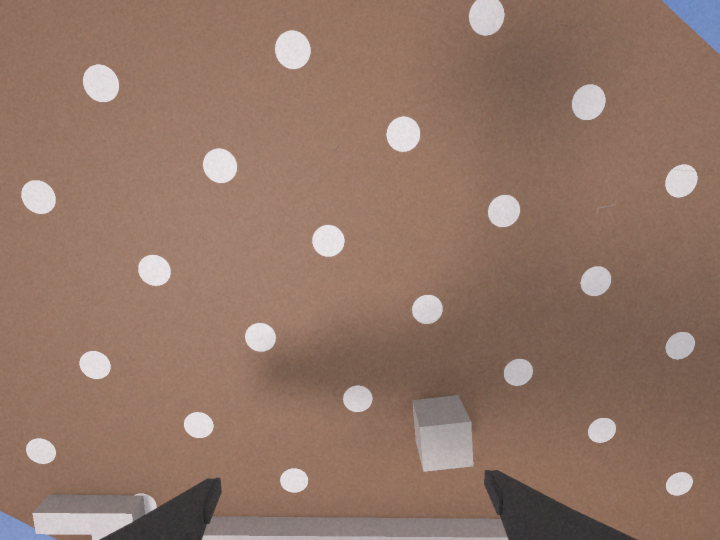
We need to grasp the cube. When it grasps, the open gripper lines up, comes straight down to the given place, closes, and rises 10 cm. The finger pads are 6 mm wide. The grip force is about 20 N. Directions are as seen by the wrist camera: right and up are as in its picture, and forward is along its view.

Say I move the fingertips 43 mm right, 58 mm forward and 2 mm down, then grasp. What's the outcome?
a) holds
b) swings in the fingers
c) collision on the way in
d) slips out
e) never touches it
a

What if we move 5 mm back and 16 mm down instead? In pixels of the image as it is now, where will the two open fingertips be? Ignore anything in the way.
(216, 538) and (488, 529)

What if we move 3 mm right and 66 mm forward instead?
(269, 419) and (452, 414)

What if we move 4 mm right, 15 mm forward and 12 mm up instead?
(245, 434) and (483, 427)
